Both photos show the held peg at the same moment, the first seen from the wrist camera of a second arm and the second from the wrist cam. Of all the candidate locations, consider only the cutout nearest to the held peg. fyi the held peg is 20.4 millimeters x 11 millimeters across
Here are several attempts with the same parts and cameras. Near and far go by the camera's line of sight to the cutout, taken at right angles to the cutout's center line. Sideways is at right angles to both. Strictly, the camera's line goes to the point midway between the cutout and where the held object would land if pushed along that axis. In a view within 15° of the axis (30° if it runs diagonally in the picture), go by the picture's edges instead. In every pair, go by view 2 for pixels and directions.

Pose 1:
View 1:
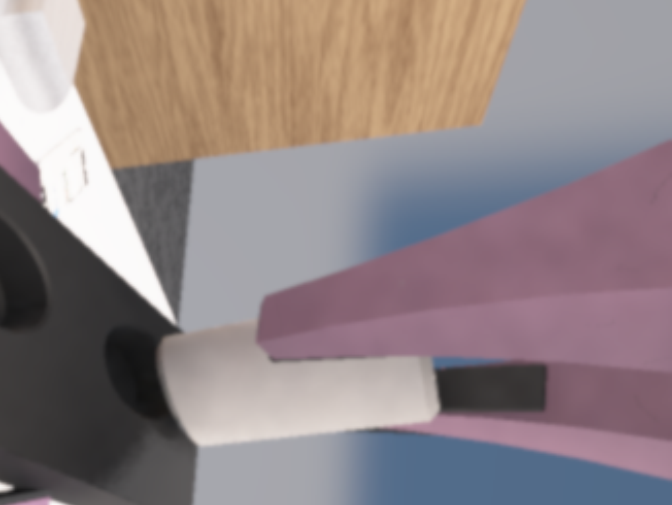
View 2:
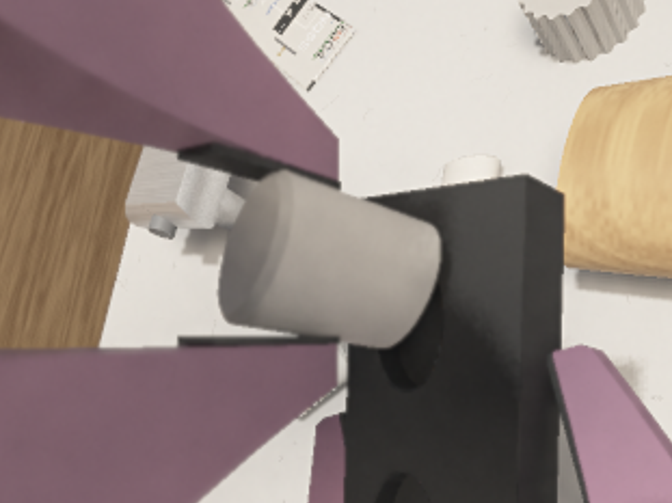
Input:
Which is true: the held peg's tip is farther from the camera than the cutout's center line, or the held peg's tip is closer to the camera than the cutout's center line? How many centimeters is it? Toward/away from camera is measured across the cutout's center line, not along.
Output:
closer, 0.1 cm

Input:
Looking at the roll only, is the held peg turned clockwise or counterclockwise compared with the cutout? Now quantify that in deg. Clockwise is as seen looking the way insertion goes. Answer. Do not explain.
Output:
clockwise, 25.2°

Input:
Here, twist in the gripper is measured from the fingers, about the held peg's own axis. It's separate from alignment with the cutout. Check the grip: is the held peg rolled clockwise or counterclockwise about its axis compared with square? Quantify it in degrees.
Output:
clockwise, 24.6°
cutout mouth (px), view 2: (406, 322)

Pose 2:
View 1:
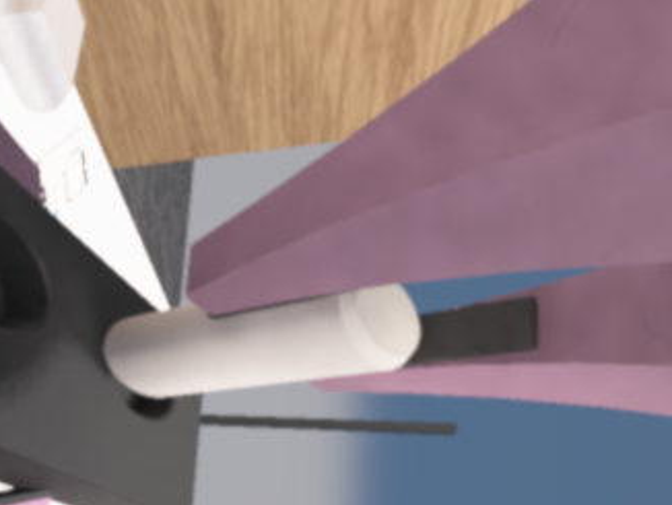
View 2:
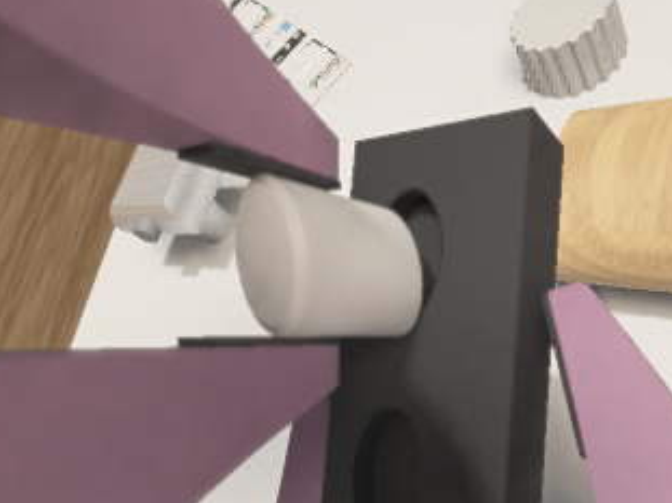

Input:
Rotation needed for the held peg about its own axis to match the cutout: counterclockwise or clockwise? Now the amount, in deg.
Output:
clockwise, 12.3°

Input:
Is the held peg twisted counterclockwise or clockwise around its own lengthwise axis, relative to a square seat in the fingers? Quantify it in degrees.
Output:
counterclockwise, 12.3°
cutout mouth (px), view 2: (404, 256)

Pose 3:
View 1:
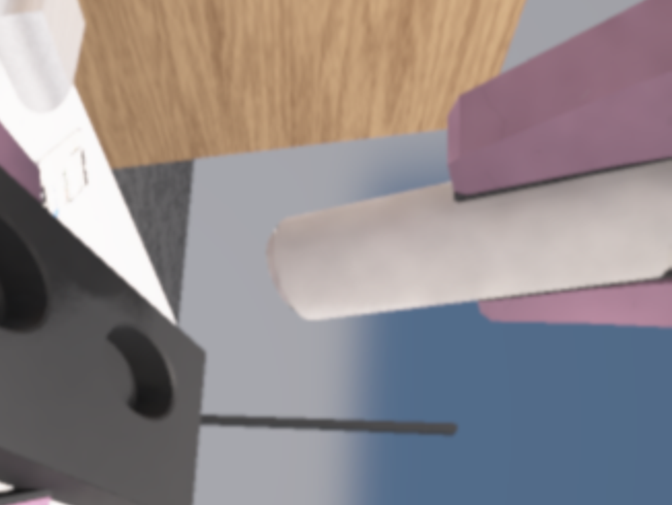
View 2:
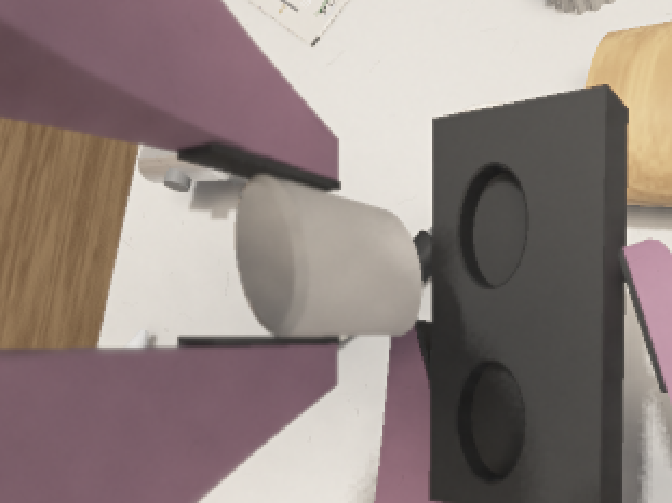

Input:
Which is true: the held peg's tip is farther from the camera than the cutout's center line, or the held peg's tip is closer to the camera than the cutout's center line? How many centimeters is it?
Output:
farther, 0.4 cm

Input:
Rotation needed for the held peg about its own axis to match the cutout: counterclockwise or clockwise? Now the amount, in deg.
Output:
clockwise, 13.4°

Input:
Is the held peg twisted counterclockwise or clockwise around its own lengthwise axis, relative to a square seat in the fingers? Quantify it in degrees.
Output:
counterclockwise, 13.4°
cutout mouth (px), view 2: (491, 226)
